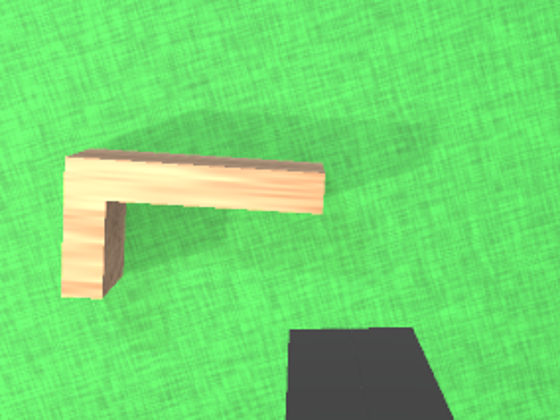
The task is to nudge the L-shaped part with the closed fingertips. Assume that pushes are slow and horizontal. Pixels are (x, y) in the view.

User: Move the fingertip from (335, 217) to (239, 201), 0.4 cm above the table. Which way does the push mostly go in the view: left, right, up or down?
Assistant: left

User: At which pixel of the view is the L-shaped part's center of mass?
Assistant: (171, 196)

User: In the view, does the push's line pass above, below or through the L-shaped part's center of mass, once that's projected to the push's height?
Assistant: Through it

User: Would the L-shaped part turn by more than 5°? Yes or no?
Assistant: No
